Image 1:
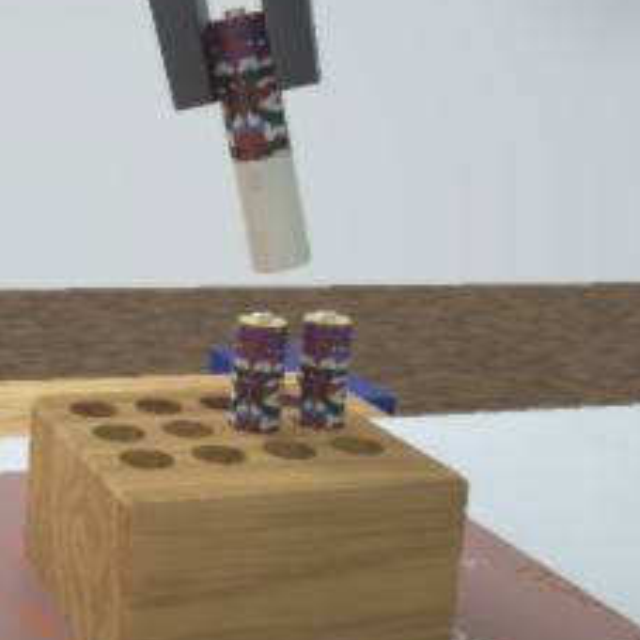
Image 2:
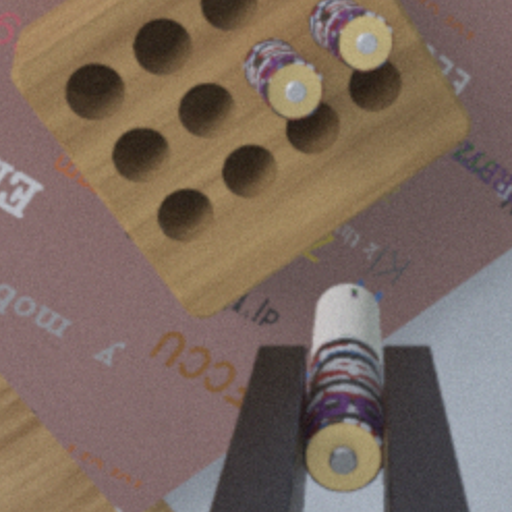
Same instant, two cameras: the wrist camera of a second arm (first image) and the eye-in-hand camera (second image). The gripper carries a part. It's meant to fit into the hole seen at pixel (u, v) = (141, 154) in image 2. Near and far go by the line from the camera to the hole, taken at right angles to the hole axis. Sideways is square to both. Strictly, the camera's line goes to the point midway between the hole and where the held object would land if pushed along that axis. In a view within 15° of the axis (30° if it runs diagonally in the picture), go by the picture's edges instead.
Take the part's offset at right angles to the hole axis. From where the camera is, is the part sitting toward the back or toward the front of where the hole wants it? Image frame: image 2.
back
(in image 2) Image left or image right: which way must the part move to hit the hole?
Image left
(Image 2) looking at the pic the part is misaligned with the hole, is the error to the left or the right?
to the right
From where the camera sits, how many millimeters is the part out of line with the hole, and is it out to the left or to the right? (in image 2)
21 mm, to the right
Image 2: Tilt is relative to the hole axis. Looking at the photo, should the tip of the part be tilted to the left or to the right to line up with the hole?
To the left.
